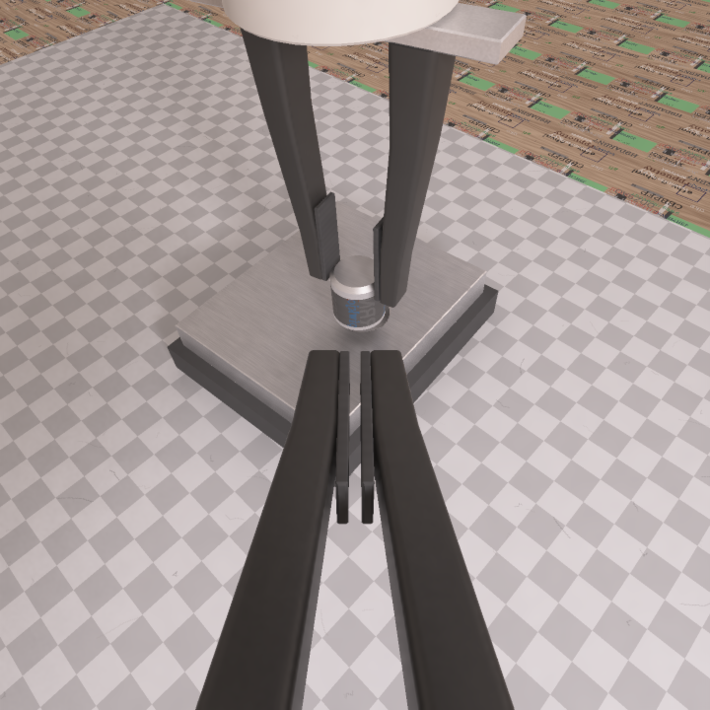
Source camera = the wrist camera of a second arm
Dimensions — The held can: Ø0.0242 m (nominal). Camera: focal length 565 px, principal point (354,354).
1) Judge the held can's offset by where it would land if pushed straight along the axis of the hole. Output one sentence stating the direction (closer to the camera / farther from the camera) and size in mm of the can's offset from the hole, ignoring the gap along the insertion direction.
The can is 8 mm closer to the camera.

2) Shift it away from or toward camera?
Away

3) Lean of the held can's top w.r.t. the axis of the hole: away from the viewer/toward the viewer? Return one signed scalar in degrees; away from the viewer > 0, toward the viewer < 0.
0

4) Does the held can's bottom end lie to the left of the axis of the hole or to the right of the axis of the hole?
left

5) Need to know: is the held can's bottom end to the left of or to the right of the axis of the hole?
left
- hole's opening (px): (363,311)
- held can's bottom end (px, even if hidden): (359,313)
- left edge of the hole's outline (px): (337,312)
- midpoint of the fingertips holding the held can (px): (357,282)
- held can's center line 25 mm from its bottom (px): (357,274)
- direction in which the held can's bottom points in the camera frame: [0.04, 0.62, 0.78]
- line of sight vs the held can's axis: 43°

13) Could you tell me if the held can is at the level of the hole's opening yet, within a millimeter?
no
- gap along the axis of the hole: 7 mm
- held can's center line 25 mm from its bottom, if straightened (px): (357,274)
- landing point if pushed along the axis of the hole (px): (359,323)
